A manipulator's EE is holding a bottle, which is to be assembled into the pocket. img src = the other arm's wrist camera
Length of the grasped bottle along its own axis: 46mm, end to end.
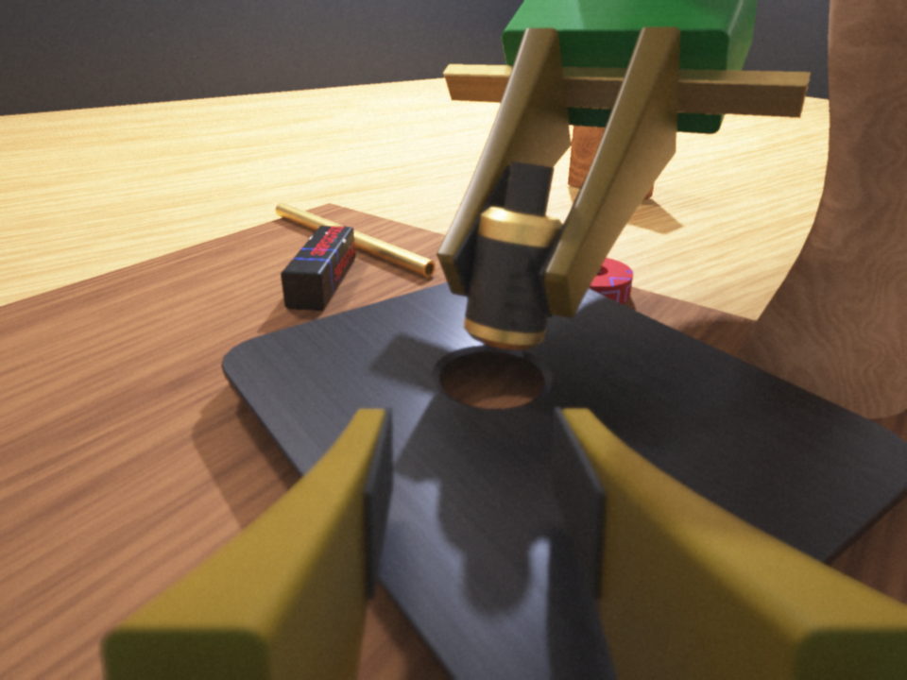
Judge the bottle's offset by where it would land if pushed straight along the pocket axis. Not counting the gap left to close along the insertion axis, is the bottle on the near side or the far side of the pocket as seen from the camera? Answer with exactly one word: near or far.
far
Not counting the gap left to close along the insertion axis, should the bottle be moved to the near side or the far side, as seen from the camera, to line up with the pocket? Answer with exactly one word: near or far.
near
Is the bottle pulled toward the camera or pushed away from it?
pushed
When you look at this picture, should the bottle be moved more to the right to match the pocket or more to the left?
left
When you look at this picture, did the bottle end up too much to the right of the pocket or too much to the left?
right
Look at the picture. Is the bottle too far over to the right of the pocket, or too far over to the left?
right
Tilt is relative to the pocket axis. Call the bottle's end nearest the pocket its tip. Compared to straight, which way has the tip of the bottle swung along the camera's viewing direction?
Toward the camera
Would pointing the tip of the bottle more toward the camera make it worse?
Yes
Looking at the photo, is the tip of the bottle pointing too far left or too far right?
It's pointing too far left.
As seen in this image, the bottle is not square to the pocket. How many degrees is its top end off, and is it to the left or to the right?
7 degrees, to the right
